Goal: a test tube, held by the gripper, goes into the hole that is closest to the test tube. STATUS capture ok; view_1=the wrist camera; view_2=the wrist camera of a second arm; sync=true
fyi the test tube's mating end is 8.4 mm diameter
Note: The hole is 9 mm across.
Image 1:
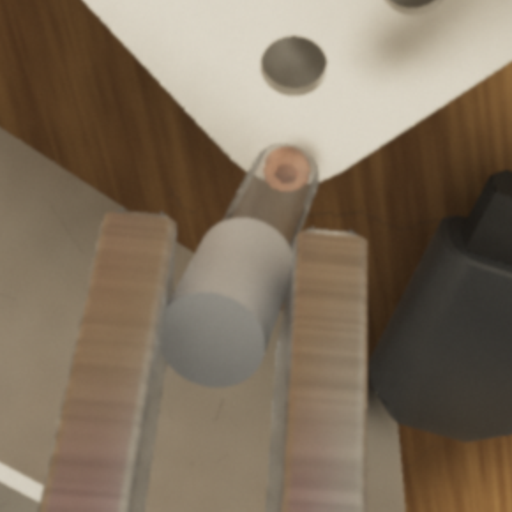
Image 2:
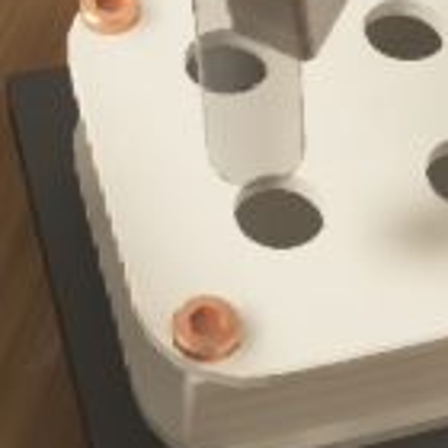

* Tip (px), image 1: (286, 171)
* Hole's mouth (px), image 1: (294, 66)
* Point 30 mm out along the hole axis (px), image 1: (289, 187)
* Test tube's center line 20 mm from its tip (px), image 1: (252, 248)
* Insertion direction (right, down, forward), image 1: [-0.04, -0.46, 0.89]
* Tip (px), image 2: (256, 158)
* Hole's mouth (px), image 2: (280, 211)
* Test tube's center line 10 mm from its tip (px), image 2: (250, 66)
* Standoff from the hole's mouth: 15.7 mm
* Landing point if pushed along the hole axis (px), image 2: (247, 262)
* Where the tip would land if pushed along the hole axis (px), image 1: (289, 111)
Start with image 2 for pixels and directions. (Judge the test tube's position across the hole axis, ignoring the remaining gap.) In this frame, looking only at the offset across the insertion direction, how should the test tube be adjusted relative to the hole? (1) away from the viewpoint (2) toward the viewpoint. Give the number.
1
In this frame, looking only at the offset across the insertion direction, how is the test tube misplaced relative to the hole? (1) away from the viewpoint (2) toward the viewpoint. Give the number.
2
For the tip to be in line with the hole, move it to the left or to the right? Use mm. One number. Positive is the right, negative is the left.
2.6
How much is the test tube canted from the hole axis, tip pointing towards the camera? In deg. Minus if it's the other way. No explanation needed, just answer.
10
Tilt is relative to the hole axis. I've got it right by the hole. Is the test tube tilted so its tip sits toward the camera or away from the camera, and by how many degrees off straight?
Tip toward the camera, 10°
